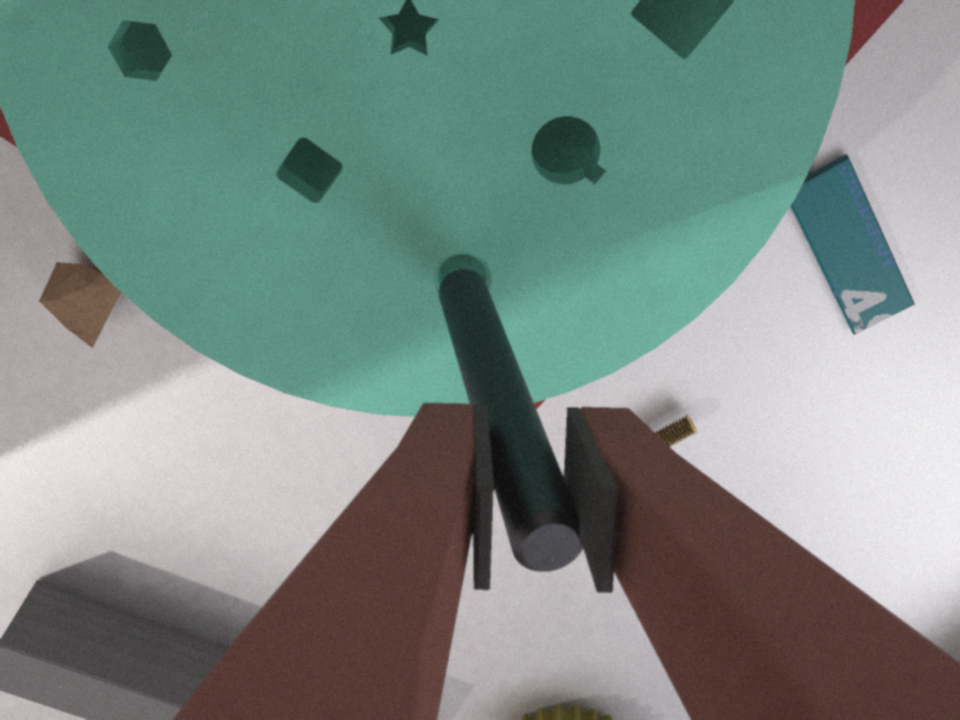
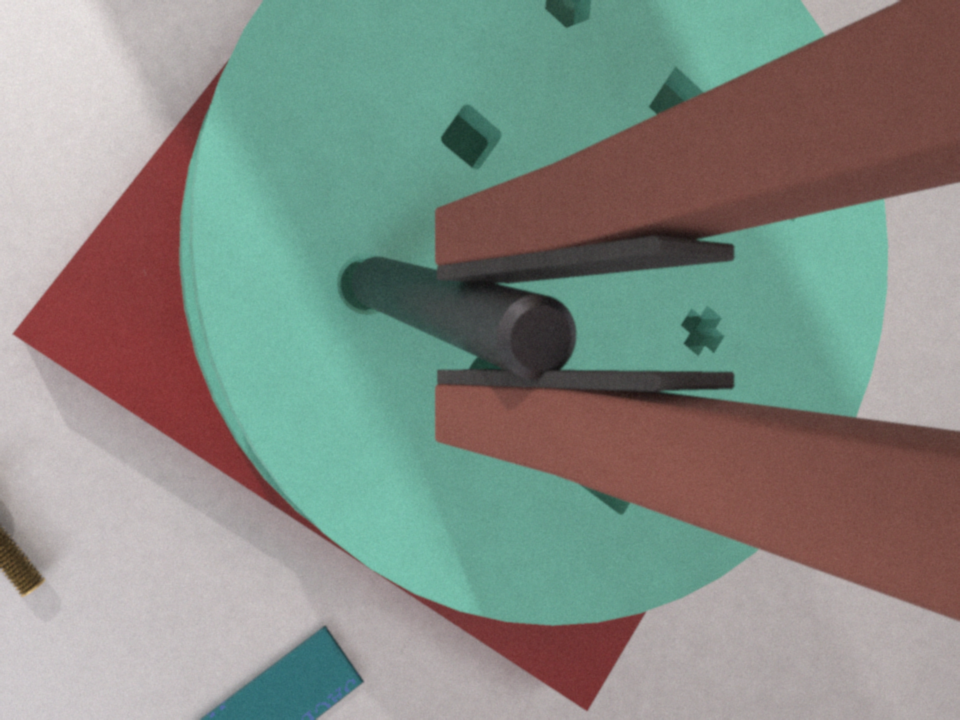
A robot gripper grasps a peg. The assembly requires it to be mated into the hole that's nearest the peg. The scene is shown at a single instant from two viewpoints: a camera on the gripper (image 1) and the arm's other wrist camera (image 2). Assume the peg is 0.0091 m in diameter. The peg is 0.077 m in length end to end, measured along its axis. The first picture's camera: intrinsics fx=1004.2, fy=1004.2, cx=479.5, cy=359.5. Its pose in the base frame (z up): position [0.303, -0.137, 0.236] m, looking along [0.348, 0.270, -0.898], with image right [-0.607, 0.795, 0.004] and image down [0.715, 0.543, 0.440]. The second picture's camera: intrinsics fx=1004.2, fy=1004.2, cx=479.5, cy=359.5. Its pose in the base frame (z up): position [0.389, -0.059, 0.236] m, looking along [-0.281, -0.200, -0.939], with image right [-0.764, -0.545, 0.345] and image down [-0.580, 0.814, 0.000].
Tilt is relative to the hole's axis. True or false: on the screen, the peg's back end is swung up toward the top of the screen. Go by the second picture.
False

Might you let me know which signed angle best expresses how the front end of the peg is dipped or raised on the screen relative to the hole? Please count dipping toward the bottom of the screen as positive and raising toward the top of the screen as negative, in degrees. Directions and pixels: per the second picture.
-9°

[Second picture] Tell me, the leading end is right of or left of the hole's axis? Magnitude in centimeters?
0.0 cm

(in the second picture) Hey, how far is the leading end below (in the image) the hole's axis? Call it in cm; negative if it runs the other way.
0.0

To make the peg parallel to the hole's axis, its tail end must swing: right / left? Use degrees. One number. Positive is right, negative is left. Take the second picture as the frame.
+1
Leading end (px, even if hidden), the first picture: (462, 289)
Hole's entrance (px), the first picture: (462, 278)
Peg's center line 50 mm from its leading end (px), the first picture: (509, 428)
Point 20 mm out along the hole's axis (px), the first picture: (460, 321)
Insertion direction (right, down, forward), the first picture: [0.00, -0.44, 0.90]
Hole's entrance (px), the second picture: (367, 284)
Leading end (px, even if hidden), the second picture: (376, 281)
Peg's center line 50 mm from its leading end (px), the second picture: (462, 311)
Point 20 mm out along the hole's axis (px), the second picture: (396, 275)
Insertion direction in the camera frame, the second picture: [-0.35, 0.00, 0.94]
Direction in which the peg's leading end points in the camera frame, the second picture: [-0.32, -0.15, 0.94]
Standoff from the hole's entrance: 0.6 cm
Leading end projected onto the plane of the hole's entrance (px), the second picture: (368, 284)
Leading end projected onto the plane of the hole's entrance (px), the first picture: (462, 277)
